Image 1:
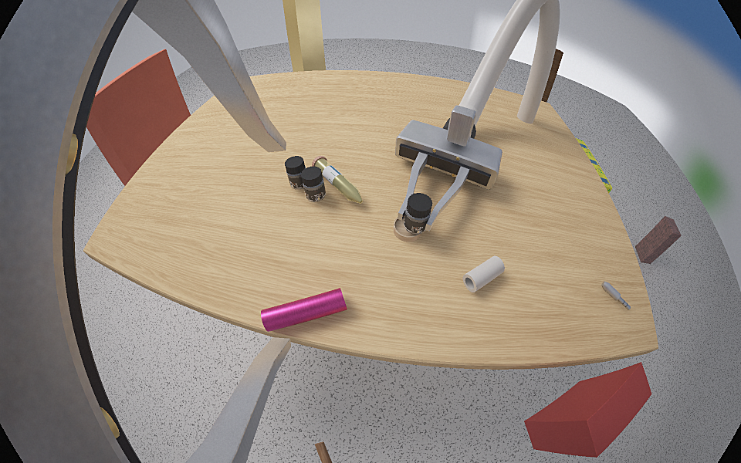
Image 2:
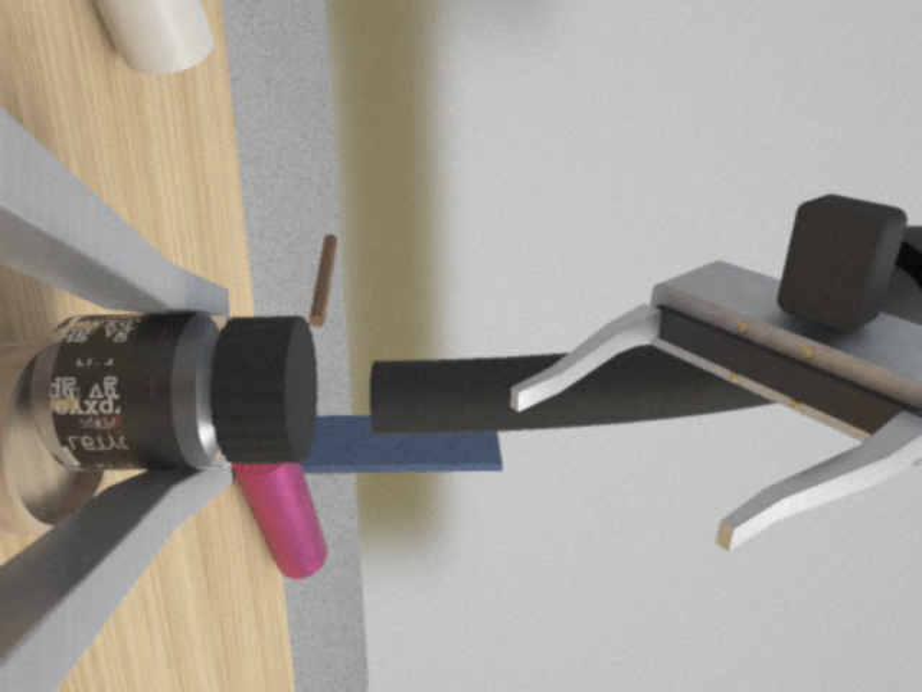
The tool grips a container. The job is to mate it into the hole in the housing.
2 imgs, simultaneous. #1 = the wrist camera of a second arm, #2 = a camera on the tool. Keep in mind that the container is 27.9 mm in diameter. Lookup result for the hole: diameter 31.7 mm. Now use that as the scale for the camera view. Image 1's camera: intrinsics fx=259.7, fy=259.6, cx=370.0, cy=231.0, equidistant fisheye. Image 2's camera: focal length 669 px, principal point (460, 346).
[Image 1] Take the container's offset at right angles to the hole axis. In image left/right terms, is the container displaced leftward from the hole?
No
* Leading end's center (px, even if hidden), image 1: (415, 225)
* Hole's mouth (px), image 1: (408, 225)
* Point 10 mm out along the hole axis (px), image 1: (409, 220)
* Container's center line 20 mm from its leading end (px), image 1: (417, 214)
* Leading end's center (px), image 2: (72, 392)
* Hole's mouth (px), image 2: (66, 436)
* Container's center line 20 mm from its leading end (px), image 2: (184, 390)
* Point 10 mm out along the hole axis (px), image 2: (121, 435)
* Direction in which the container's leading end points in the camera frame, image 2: [-1.00, 0.01, -0.01]
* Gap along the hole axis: 2.2 mm
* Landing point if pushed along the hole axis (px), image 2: (60, 392)
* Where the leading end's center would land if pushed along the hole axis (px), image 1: (415, 226)

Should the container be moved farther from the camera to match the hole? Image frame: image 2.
Yes

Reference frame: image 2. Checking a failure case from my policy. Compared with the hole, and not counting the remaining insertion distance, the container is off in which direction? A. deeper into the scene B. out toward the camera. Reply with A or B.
B
